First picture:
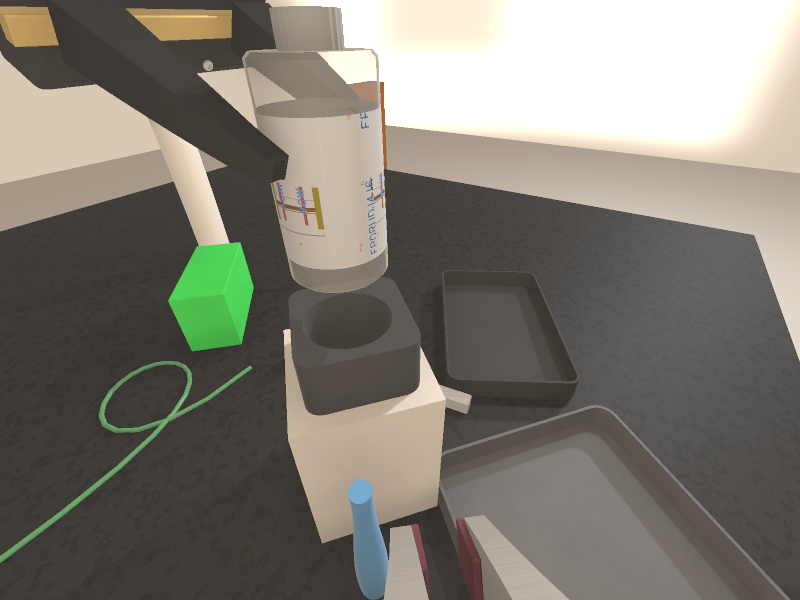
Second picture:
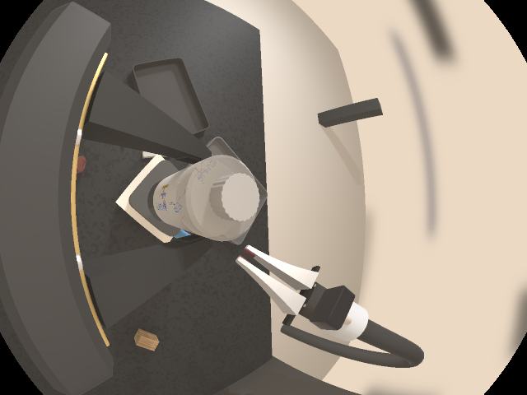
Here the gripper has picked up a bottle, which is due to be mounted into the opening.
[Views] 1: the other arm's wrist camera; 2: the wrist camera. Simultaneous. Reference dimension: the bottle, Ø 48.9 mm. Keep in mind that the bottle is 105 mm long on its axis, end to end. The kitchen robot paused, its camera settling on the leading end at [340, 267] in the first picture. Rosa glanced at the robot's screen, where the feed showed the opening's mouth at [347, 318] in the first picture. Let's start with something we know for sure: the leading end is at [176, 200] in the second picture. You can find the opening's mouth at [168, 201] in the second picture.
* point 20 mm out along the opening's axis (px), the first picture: [344, 289]
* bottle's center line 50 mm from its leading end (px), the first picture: [327, 169]
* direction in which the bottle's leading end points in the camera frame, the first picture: [0.01, 0.81, 0.58]
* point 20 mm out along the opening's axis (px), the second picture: [173, 200]
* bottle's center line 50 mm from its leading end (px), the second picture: [196, 199]
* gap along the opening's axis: 32.8 mm
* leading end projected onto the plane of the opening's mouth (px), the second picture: [167, 201]
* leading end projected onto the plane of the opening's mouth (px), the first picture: [347, 318]
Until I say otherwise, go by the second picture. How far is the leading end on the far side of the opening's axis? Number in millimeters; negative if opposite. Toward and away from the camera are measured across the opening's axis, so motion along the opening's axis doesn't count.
-0.6
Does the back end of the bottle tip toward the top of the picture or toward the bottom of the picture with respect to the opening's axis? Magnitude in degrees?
0°
